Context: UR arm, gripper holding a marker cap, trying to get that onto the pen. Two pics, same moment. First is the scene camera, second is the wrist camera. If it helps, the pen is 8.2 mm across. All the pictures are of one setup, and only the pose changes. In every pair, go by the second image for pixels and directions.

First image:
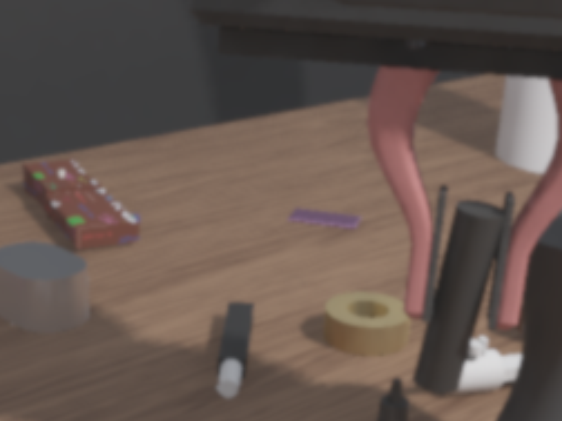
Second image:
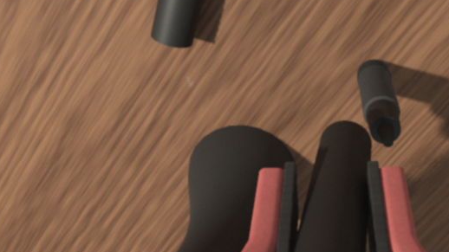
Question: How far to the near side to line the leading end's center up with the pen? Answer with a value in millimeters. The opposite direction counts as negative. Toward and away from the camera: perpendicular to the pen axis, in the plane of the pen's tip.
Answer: -1.8
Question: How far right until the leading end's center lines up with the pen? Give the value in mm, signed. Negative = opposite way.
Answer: 9.5
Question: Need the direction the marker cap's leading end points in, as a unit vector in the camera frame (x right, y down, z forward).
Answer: [0.11, -0.40, 0.91]

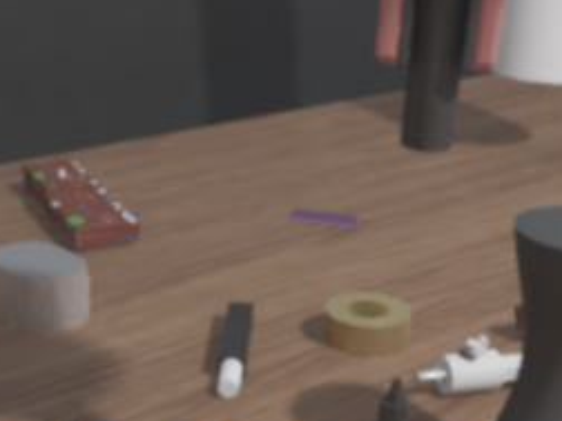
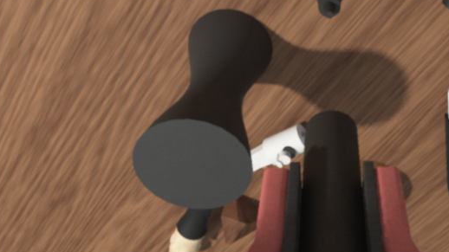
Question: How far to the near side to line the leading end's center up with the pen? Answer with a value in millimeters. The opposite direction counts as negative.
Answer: 0.0
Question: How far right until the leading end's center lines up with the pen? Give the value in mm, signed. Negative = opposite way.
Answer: 0.0
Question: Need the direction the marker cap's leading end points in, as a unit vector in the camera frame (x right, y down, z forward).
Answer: [0.00, -0.56, 0.83]

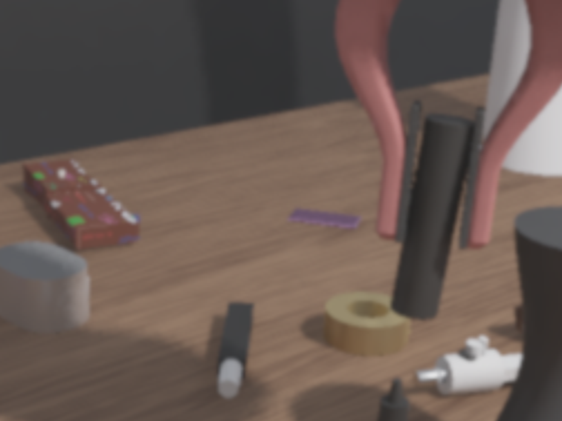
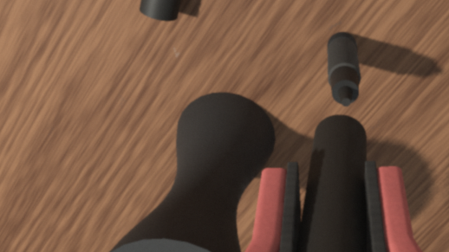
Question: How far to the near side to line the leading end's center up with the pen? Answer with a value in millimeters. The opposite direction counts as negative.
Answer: -1.6
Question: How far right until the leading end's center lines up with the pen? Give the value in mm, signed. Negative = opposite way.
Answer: 1.9
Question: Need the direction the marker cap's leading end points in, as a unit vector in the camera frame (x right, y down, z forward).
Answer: [0.07, -0.49, 0.87]
